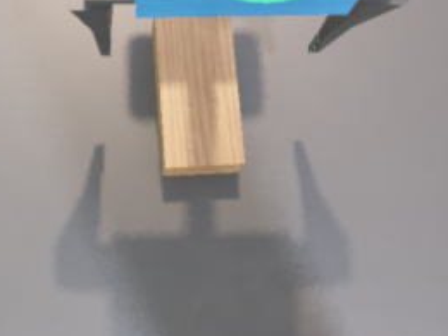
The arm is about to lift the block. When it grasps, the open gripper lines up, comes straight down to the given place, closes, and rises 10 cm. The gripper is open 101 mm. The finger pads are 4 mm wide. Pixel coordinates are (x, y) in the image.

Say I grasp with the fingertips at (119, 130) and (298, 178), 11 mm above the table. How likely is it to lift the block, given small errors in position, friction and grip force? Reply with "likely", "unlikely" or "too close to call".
too close to call
